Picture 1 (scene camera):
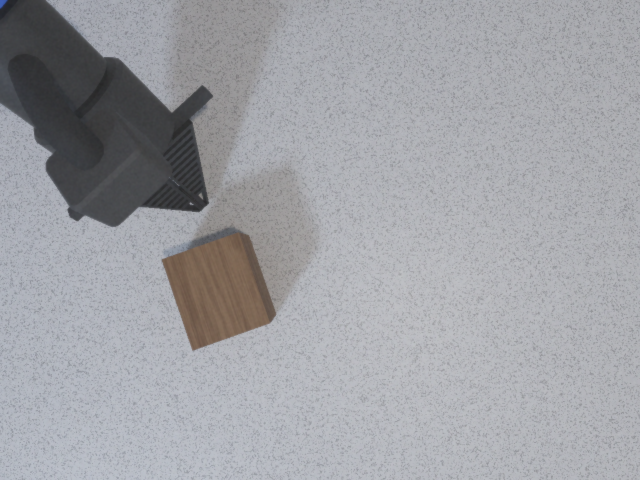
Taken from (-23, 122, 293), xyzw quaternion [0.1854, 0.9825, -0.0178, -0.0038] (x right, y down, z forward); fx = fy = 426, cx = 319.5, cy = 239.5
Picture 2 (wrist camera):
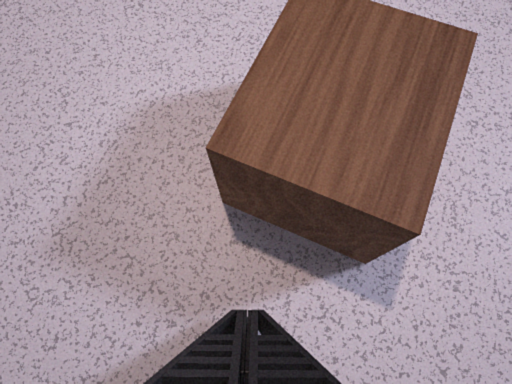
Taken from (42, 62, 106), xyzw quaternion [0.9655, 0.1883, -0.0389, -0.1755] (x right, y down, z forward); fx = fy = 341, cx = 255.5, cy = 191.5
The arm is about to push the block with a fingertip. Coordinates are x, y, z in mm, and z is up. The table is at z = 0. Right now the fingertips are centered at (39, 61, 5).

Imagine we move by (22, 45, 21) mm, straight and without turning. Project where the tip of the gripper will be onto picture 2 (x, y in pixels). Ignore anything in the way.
(393, 179)

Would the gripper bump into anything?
Yes

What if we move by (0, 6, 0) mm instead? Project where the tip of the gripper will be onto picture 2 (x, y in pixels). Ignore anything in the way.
(256, 296)

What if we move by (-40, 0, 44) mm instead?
(27, 225)
